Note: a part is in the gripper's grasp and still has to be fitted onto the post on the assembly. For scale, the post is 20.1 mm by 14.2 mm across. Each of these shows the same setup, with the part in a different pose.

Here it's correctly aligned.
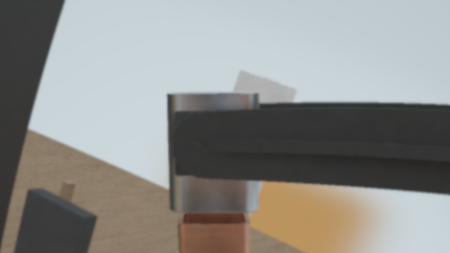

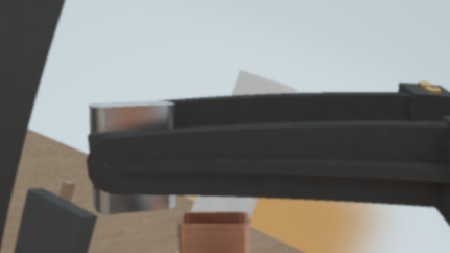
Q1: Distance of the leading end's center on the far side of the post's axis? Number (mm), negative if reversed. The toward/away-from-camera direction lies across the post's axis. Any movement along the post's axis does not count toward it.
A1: +17.0

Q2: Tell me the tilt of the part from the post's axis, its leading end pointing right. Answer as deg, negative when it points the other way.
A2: -1.1

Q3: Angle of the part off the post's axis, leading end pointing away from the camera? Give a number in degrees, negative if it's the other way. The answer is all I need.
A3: +1.3

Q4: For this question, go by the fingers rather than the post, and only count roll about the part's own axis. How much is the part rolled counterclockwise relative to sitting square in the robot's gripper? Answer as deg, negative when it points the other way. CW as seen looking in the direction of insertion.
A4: +18.0

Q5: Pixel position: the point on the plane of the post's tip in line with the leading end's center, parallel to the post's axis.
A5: (133, 206)

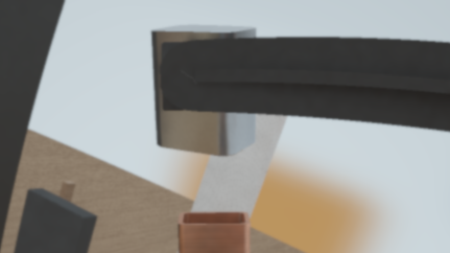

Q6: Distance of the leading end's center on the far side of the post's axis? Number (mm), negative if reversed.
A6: +0.1

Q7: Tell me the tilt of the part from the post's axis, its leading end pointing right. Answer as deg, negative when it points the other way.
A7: +0.5

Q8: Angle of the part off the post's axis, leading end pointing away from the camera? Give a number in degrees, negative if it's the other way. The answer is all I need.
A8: +10.1

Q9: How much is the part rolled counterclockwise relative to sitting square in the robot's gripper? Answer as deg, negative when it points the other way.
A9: -29.0

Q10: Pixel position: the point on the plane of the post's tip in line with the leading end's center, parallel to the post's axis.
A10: (206, 217)

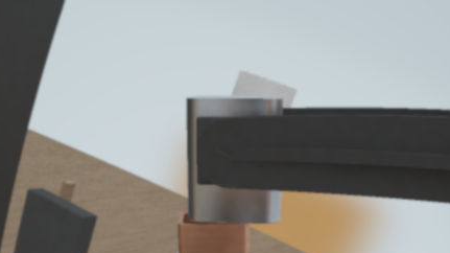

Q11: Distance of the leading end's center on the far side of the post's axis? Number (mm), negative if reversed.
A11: -6.7

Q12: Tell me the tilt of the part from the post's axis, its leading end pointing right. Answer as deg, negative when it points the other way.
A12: 0.0

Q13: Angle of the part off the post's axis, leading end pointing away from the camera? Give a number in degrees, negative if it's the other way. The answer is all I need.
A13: 0.0

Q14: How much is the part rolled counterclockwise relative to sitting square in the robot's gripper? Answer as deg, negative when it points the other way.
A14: -7.1

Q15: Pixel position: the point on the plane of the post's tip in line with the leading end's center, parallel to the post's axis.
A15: (235, 224)

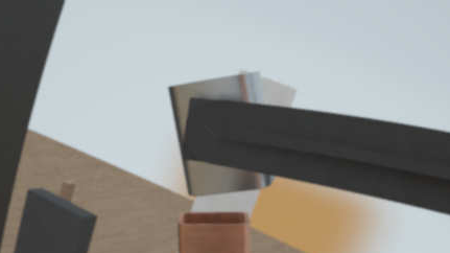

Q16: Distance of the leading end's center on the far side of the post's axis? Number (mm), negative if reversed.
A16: +6.8

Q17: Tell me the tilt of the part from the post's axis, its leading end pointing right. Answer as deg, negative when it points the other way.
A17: +9.4

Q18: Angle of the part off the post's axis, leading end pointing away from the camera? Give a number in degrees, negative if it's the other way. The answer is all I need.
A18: +0.5

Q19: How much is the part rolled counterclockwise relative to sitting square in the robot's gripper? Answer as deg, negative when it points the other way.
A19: -15.3

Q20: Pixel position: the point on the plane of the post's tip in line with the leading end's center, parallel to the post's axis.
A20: (232, 212)

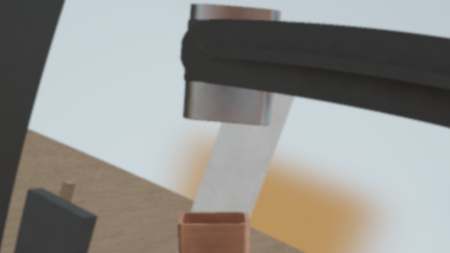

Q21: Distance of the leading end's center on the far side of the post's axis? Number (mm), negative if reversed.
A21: +6.4

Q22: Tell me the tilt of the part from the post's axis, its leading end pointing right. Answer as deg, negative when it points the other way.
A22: -4.8

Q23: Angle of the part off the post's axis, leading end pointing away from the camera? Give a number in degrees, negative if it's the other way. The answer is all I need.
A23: +1.9

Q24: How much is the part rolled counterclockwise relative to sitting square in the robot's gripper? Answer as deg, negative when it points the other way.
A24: +10.5

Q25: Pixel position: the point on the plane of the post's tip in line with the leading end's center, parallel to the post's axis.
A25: (227, 212)

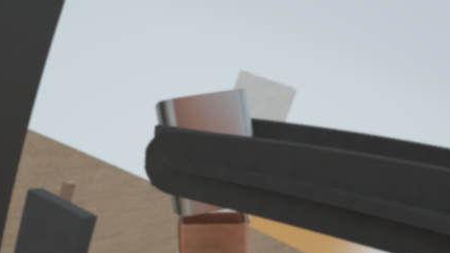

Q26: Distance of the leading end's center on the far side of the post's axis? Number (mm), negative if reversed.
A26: +1.9

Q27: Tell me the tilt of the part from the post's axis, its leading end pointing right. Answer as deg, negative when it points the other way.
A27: +8.8

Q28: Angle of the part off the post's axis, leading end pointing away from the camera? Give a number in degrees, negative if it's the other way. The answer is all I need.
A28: -6.2

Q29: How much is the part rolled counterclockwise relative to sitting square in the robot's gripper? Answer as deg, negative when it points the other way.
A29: +32.3

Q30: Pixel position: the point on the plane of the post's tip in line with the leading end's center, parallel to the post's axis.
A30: (217, 216)

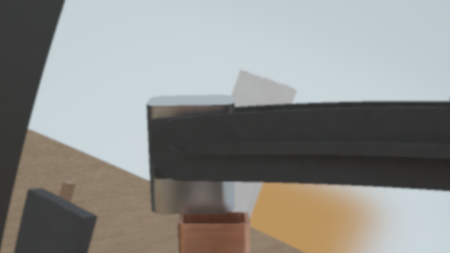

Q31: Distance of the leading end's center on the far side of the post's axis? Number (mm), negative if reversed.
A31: +10.6

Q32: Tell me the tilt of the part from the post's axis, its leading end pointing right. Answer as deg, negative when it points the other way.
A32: +0.2

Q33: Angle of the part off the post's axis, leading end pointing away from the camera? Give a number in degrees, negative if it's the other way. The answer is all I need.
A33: +6.6

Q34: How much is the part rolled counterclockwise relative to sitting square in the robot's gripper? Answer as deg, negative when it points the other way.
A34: 0.0

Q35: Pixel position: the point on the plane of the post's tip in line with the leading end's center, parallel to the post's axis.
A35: (193, 209)
